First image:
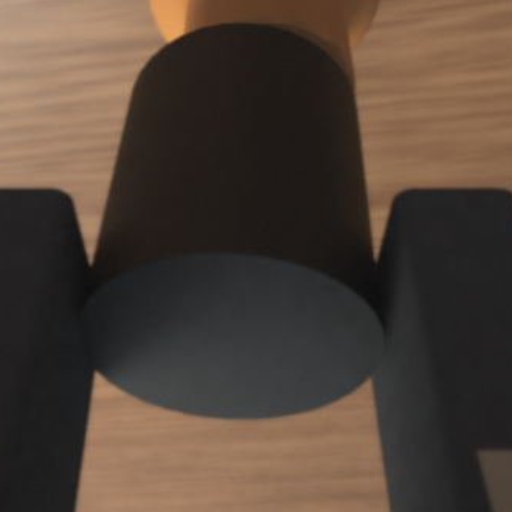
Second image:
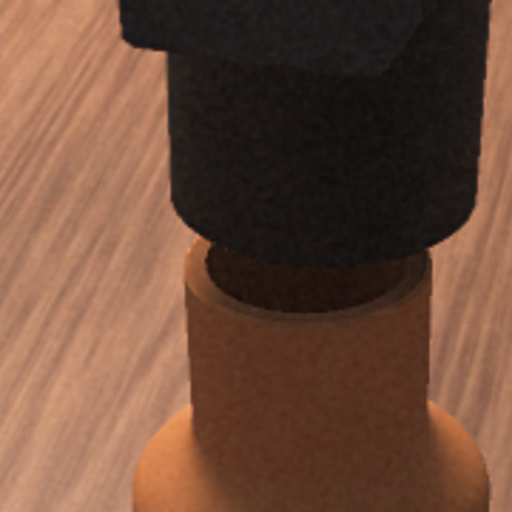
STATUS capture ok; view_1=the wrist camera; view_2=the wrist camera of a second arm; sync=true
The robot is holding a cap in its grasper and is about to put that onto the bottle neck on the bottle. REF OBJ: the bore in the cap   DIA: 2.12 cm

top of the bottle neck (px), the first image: (266, 97)
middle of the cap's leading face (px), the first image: (242, 120)
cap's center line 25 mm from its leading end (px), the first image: (231, 319)
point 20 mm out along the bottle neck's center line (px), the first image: (268, 237)
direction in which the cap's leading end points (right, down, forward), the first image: [0.05, -0.74, 0.67]
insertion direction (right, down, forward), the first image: [0.02, -0.75, 0.66]
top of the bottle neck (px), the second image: (307, 259)
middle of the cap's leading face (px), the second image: (323, 193)
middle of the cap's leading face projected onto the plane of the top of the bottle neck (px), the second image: (323, 244)
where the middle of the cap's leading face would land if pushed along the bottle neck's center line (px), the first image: (243, 93)
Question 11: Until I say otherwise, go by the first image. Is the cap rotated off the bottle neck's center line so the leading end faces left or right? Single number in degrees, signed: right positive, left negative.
1
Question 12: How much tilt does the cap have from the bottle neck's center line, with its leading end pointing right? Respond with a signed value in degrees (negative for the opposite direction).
1
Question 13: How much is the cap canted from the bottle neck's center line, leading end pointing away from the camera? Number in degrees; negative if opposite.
1
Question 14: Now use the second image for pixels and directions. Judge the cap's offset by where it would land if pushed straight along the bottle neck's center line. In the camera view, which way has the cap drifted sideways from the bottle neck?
To the right
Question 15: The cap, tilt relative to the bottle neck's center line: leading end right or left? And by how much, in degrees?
left, 1°
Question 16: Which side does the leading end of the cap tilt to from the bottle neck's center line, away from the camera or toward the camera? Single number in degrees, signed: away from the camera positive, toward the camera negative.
-1
